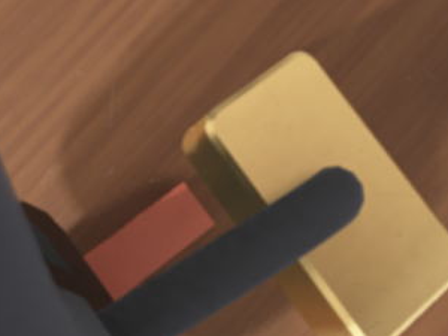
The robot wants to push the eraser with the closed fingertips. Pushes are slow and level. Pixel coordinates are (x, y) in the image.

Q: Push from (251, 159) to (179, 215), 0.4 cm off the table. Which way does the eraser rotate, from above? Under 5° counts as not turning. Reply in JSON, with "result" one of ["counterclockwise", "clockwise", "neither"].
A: {"result": "neither"}
